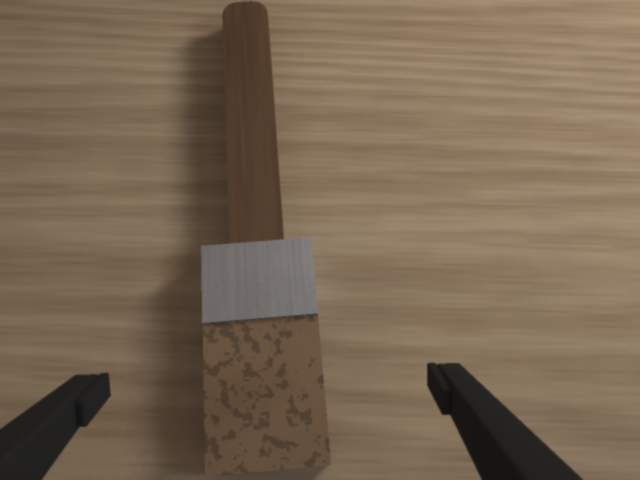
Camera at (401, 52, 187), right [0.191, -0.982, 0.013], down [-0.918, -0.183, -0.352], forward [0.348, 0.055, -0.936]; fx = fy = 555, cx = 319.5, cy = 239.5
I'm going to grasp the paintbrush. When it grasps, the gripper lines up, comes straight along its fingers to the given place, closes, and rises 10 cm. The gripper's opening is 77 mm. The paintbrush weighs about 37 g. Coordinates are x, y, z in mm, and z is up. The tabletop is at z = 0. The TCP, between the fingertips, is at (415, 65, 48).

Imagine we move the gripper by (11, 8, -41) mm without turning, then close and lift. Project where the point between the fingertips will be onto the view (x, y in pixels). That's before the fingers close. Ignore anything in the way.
(263, 355)

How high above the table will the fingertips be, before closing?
7 mm

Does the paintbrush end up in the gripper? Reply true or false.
true
